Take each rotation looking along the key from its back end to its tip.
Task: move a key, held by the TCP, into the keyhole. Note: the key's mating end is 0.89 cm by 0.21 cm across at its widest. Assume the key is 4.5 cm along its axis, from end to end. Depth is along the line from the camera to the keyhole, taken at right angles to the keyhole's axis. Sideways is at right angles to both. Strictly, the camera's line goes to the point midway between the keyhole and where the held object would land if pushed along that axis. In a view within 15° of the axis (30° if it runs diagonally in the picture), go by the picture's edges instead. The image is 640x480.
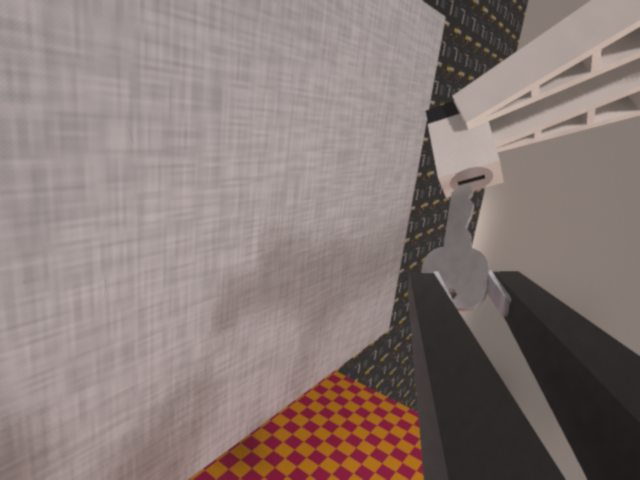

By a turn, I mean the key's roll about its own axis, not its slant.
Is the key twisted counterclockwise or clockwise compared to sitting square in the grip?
Counterclockwise
